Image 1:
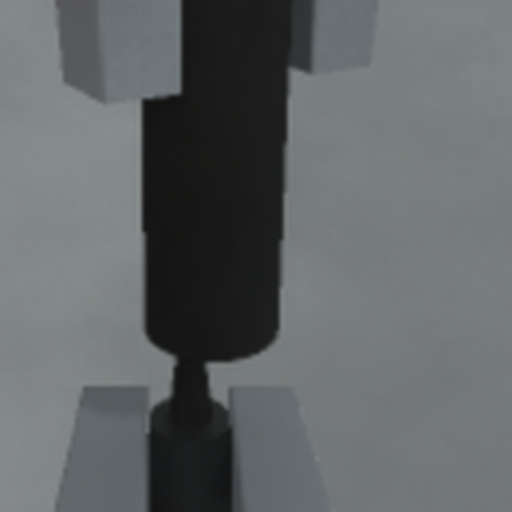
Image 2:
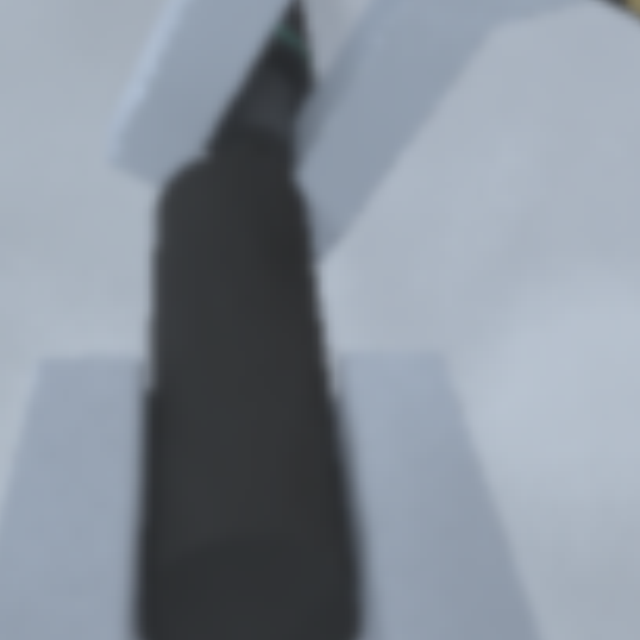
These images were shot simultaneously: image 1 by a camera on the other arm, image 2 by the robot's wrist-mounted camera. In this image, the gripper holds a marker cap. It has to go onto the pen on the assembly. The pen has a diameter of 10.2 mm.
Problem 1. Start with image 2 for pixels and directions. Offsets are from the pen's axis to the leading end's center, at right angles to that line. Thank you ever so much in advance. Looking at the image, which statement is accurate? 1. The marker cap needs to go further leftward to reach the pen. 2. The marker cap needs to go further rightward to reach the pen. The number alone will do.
2
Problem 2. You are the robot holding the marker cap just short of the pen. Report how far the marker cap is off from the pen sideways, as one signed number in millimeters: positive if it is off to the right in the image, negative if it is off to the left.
-2 mm
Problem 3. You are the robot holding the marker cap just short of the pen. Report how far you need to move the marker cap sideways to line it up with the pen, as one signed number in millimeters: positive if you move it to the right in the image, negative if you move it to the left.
+2 mm
